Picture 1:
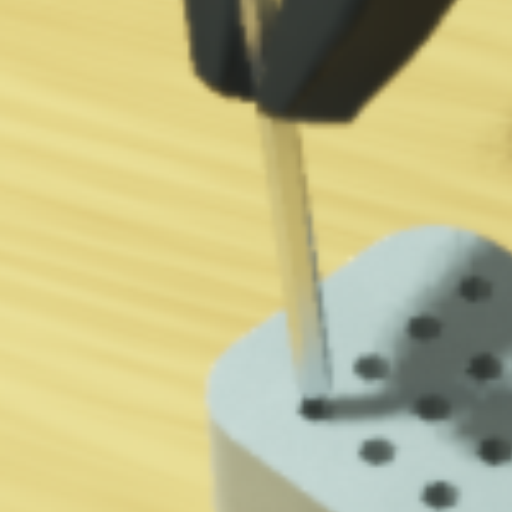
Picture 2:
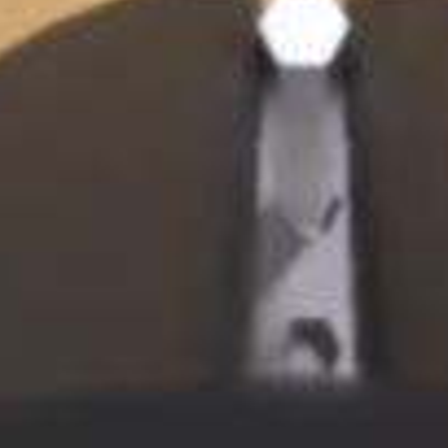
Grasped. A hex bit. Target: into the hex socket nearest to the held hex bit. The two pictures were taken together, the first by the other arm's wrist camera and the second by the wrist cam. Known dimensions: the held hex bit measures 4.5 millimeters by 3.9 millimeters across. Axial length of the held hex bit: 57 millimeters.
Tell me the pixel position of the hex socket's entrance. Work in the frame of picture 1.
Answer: (316, 408)
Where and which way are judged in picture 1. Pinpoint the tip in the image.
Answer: (315, 389)
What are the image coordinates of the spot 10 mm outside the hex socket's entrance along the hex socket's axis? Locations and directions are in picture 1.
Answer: (314, 350)
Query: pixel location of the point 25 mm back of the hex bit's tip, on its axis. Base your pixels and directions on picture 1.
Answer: (291, 217)
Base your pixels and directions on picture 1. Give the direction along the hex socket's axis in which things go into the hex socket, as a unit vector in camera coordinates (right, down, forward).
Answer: [0.03, 0.84, 0.55]
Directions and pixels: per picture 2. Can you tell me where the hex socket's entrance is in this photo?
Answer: (309, 204)
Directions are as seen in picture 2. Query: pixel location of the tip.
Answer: (303, 196)
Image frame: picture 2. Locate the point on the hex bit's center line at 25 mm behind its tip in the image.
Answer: (303, 137)
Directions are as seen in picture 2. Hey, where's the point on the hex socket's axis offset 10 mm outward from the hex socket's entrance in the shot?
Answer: (286, 178)
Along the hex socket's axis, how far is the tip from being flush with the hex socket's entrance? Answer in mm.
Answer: 3 mm
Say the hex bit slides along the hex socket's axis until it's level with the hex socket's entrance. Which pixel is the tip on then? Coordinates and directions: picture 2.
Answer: (310, 205)
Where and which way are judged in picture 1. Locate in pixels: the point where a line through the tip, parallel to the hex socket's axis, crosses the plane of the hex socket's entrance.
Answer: (316, 408)
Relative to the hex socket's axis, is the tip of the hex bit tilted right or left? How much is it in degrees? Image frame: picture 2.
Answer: 9° left
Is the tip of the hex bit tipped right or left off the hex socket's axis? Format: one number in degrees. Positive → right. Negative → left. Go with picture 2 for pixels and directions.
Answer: -9
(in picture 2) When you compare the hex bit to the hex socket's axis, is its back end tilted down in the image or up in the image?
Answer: down
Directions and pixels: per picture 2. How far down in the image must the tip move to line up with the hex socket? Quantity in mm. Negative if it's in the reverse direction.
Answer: 0
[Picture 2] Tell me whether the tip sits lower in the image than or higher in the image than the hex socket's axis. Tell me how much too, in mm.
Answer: 0 mm
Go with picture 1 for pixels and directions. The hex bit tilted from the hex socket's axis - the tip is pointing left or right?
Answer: right
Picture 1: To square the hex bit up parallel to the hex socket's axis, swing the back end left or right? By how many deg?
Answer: 5° right
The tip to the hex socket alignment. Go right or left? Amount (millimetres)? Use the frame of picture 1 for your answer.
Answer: 0 mm
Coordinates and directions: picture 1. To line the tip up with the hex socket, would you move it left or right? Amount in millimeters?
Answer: 0 mm
